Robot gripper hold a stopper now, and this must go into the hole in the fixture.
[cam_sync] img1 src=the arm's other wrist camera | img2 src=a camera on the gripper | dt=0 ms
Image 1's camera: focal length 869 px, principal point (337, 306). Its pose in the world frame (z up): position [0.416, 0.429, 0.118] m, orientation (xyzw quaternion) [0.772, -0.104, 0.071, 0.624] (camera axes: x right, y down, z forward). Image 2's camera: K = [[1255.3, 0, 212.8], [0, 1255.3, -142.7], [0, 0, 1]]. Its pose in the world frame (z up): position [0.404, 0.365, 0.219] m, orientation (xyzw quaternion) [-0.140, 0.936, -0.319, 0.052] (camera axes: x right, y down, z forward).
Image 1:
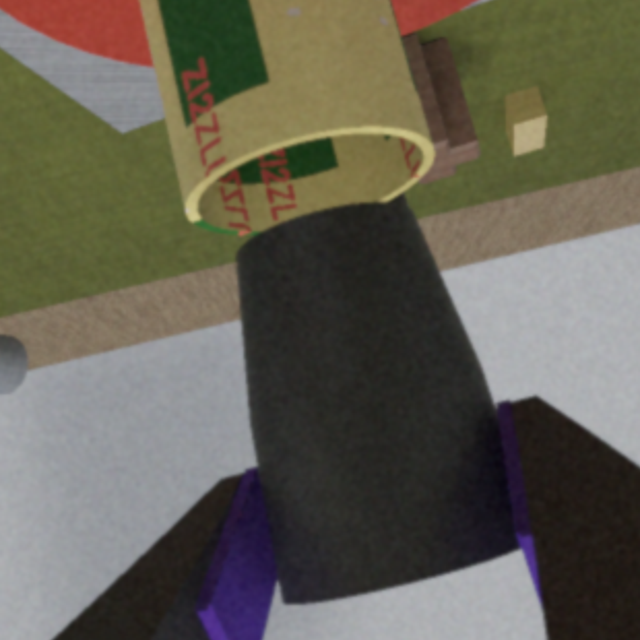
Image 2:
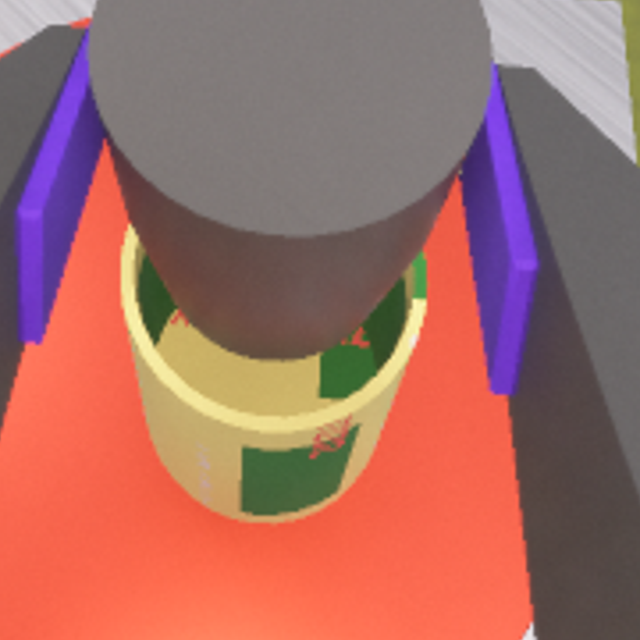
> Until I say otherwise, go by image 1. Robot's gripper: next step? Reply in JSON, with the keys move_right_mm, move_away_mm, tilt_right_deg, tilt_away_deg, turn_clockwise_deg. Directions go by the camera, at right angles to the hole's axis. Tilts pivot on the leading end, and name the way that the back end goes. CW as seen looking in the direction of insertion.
{"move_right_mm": -0.1, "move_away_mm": 0.1, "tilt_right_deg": 0, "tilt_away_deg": 0, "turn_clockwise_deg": 0}
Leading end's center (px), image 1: (325, 238)
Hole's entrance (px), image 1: (311, 187)
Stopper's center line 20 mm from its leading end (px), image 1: (361, 379)
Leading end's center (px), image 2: (273, 244)
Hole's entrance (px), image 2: (273, 268)
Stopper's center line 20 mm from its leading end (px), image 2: (279, 167)
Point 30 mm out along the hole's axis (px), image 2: (282, 158)
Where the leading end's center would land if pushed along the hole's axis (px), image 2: (271, 268)
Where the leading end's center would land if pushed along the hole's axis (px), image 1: (312, 186)
